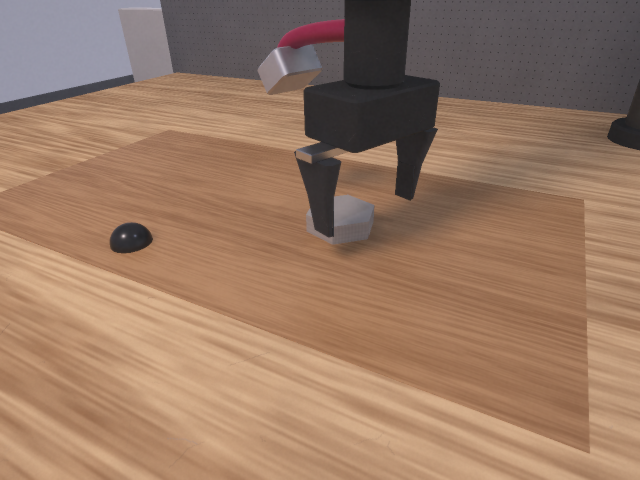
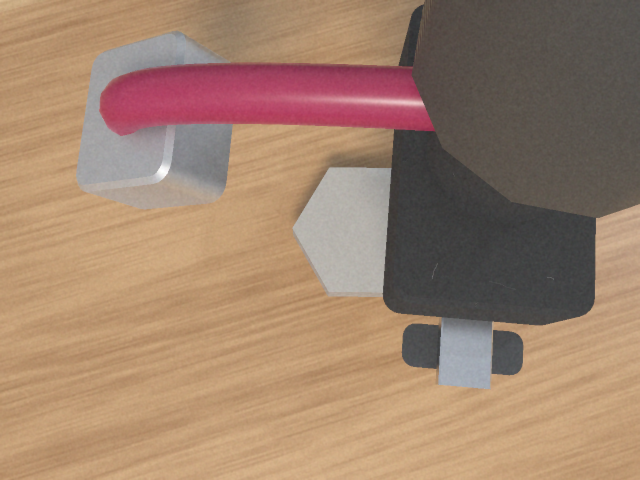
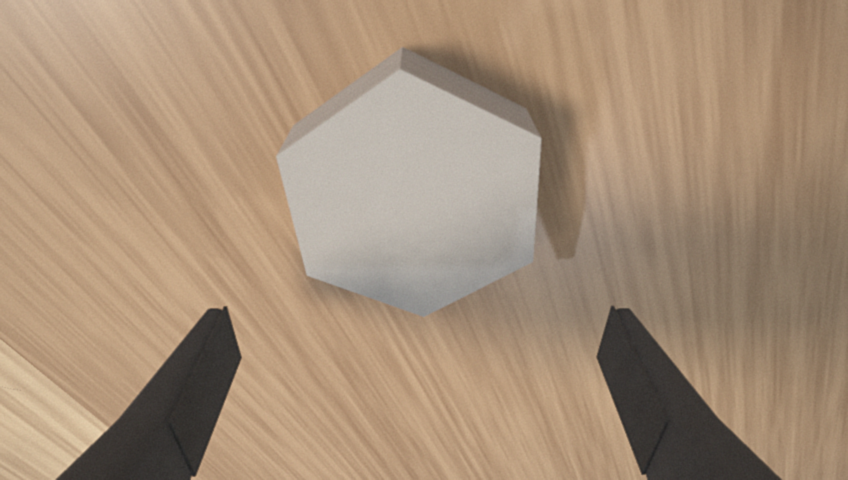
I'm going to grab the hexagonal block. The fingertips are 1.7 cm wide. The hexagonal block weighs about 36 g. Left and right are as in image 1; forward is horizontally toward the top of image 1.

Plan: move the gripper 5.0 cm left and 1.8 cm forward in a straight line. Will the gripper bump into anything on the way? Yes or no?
No
